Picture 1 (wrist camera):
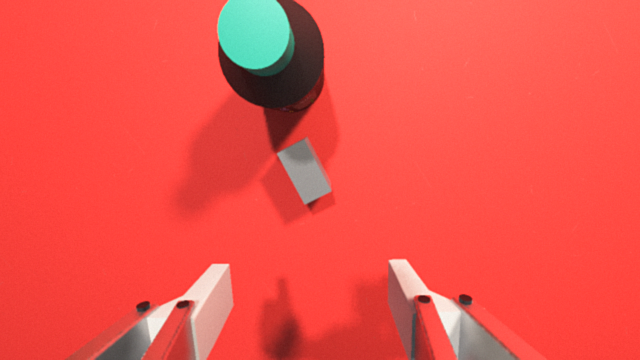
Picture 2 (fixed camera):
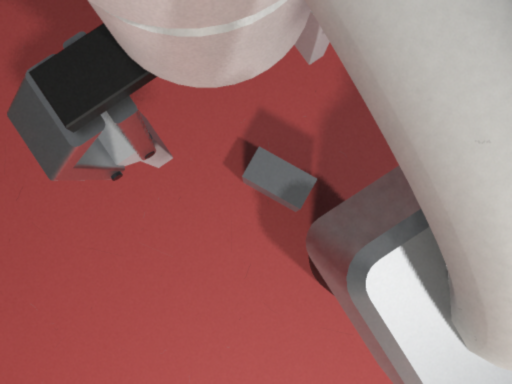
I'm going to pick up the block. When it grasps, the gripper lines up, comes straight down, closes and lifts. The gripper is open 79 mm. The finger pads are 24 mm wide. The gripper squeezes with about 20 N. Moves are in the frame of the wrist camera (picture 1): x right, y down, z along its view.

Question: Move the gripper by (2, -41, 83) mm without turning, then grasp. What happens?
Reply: It's held firmly, and lifts cleanly.
